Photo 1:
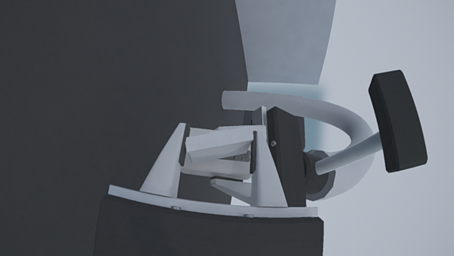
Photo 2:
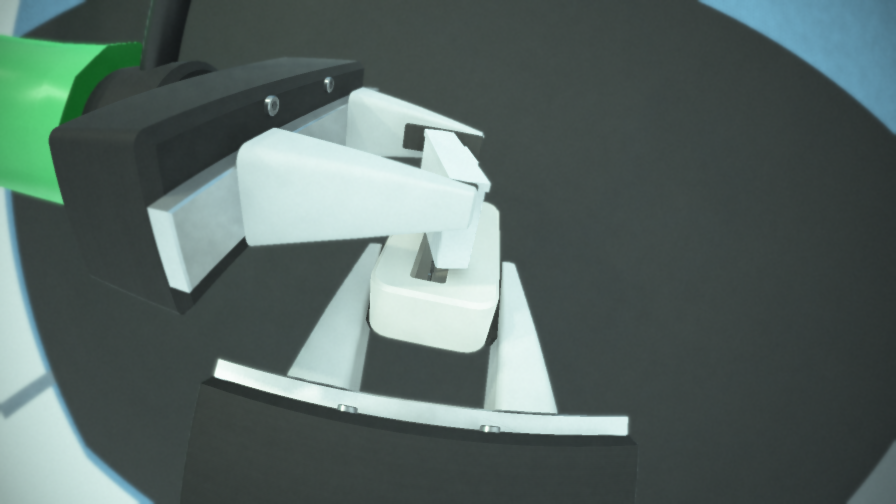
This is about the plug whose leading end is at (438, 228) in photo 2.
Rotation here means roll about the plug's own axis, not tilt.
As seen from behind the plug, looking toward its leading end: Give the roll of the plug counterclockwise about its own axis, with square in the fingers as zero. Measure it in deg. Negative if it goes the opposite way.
+17.9
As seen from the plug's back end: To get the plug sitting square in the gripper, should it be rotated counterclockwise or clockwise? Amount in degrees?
Clockwise, 17.9°
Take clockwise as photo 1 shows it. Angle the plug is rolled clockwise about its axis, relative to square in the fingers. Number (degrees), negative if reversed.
-17.9
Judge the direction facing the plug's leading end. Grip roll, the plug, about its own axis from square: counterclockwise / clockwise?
Clockwise
